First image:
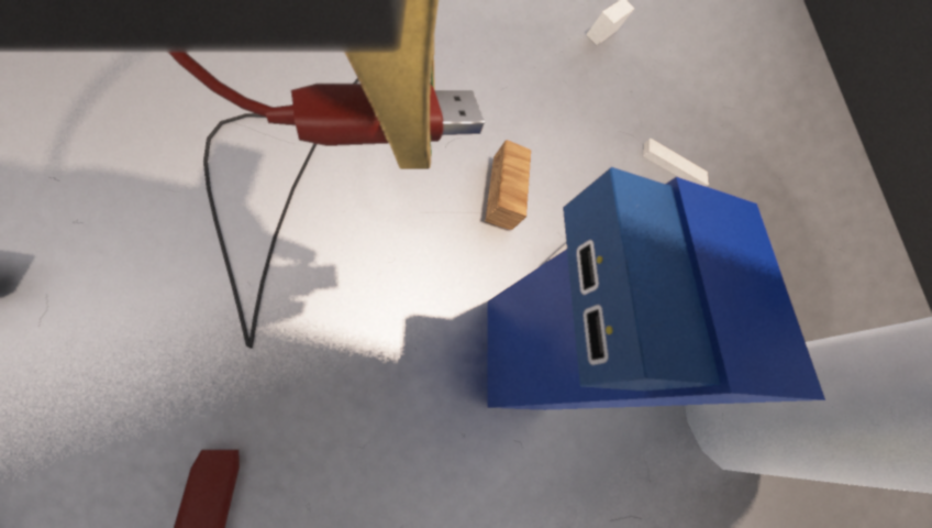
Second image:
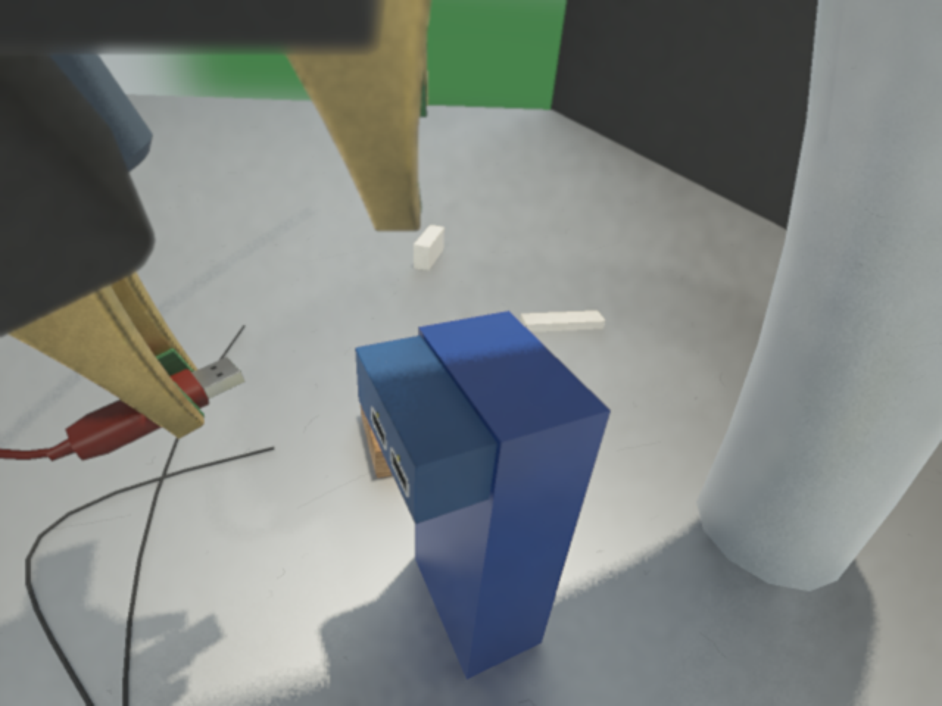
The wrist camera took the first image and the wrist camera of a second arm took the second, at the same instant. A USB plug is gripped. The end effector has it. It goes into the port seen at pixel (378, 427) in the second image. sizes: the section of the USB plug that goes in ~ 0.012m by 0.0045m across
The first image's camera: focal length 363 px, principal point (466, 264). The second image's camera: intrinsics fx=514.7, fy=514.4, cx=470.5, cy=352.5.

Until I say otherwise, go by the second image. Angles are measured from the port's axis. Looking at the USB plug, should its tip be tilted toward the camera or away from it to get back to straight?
toward

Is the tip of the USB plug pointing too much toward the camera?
No

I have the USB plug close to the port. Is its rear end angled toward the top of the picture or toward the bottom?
Bottom

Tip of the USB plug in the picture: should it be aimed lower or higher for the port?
lower

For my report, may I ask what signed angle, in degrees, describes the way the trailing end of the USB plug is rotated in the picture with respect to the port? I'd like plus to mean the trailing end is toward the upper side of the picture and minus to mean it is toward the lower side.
-16°

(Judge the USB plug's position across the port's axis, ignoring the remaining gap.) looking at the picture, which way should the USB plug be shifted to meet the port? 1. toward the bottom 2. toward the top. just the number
1

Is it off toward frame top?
Yes

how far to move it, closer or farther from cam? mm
closer, 27.8 mm

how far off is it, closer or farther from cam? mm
farther, 27.8 mm

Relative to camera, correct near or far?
Near
